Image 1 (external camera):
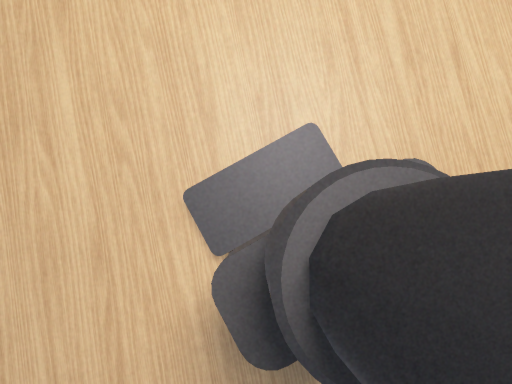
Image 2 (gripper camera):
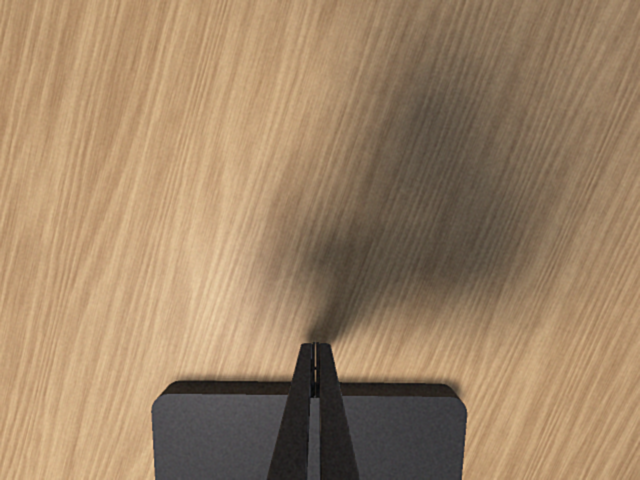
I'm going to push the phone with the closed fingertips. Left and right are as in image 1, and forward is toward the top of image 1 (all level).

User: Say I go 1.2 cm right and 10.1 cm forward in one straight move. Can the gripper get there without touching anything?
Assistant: No
